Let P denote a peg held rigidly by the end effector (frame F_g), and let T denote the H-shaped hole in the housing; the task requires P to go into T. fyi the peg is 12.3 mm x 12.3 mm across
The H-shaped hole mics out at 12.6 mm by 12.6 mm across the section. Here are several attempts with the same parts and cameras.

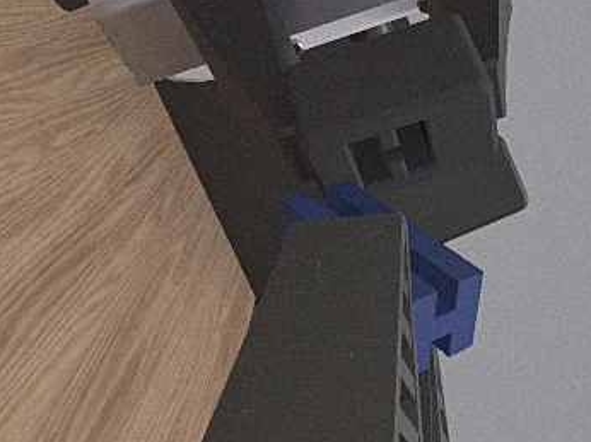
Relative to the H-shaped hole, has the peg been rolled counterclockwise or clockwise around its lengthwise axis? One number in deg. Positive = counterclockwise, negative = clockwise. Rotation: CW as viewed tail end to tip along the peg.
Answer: -27
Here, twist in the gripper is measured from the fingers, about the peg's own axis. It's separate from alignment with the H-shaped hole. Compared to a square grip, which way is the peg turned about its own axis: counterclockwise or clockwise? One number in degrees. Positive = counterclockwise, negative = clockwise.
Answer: -31
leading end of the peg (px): x=316, y=222
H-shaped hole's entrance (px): x=393, y=157
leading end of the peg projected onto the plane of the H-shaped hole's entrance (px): x=307, y=186
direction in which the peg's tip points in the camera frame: [-0.60, -0.40, 0.69]
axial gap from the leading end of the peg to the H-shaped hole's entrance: 7 mm

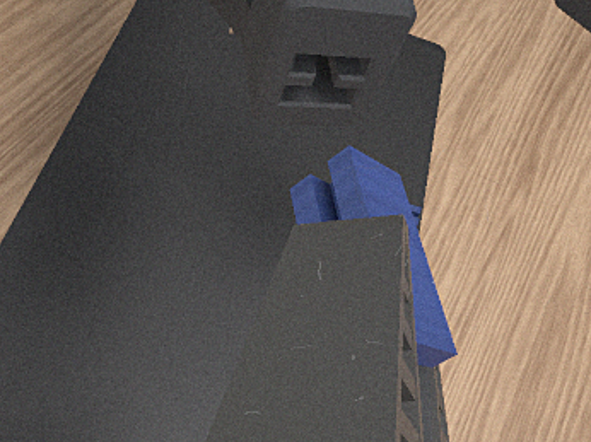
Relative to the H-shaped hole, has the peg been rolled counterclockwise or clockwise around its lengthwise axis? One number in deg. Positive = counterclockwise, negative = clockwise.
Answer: -33
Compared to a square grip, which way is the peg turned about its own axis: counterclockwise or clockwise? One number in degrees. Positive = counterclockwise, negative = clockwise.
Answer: 27
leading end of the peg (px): x=345, y=181
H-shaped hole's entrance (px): x=325, y=83
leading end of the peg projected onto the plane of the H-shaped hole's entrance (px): x=326, y=83
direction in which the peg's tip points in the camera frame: [-0.24, -0.80, 0.56]
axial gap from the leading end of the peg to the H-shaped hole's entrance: 19 mm

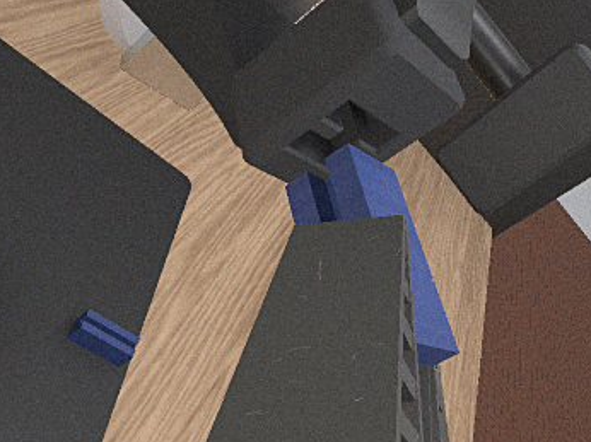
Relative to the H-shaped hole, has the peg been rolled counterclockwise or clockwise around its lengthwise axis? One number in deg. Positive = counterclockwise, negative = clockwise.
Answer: -2
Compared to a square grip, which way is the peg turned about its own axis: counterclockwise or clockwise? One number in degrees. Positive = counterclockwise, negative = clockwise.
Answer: 25
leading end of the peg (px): x=341, y=178
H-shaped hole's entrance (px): x=344, y=142
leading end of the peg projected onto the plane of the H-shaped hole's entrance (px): x=333, y=149
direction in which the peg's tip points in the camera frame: [-0.28, -0.82, 0.50]
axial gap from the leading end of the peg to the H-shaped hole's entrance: 6 mm

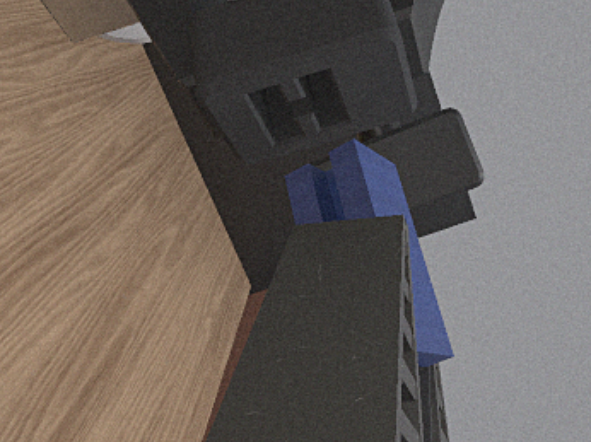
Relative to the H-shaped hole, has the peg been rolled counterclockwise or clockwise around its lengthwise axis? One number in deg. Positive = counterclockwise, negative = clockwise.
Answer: 21
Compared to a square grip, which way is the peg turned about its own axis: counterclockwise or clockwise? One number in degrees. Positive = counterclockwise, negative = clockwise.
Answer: 21
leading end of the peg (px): x=341, y=170
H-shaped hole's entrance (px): x=300, y=110
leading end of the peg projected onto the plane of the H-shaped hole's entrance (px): x=328, y=113
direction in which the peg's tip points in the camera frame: [-0.26, -0.87, 0.42]
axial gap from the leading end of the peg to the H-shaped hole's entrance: 12 mm

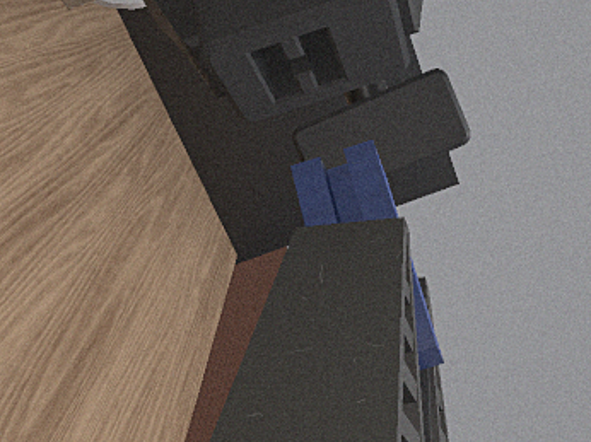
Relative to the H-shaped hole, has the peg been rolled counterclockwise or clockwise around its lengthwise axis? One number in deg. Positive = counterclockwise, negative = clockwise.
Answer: 0
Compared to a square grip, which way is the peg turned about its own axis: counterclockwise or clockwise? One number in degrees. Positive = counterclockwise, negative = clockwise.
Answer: 0
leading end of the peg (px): x=340, y=171
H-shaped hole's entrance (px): x=299, y=67
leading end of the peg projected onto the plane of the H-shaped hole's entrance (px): x=313, y=68
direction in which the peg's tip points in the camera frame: [-0.27, -0.87, 0.42]
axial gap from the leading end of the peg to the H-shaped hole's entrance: 21 mm

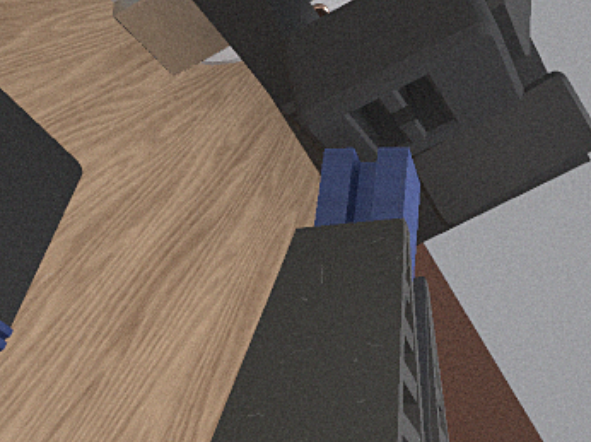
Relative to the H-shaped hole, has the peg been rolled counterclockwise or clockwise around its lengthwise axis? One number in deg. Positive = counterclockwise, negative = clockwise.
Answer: -13
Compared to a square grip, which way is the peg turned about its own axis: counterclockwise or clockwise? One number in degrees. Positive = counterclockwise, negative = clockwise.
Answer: -1
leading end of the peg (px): x=374, y=167
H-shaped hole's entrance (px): x=403, y=119
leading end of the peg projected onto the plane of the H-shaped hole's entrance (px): x=366, y=139
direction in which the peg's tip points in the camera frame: [0.08, -0.91, 0.41]
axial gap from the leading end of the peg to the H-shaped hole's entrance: 5 mm

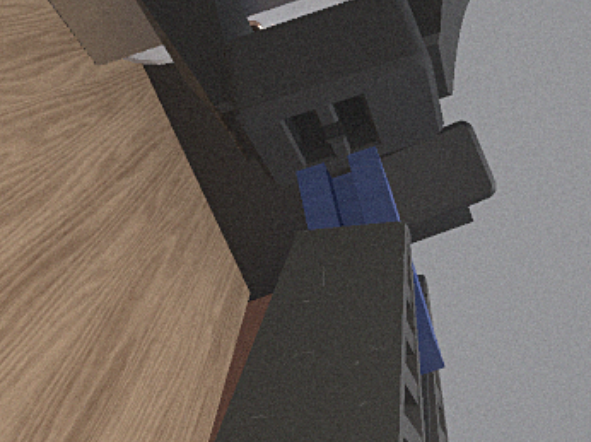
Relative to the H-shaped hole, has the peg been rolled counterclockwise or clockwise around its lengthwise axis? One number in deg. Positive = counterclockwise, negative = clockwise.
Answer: 0
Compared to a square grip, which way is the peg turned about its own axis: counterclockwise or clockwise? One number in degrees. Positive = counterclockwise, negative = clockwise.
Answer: 0
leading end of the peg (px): x=345, y=181
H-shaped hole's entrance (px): x=333, y=133
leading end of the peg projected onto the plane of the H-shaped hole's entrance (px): x=333, y=133
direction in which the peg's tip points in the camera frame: [-0.24, -0.80, 0.55]
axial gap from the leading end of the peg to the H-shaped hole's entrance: 10 mm

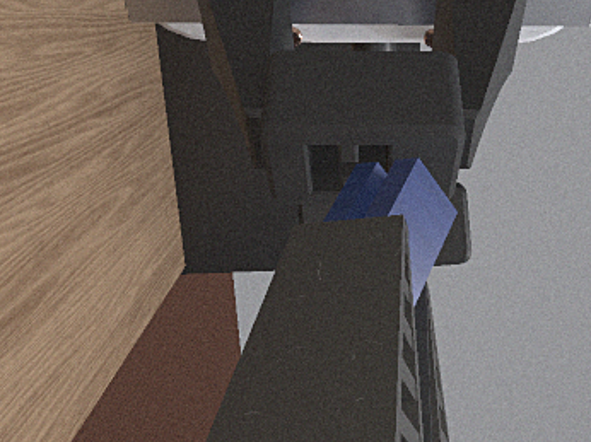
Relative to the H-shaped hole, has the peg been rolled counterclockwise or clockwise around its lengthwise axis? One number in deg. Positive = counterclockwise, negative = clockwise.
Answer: 36
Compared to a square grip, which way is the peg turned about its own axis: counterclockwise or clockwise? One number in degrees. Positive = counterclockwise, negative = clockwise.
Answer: 25
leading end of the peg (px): x=406, y=187
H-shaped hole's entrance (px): x=348, y=171
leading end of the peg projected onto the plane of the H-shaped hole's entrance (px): x=405, y=161
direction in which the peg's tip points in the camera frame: [0.41, -0.75, 0.52]
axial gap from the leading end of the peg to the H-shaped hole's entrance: 5 mm
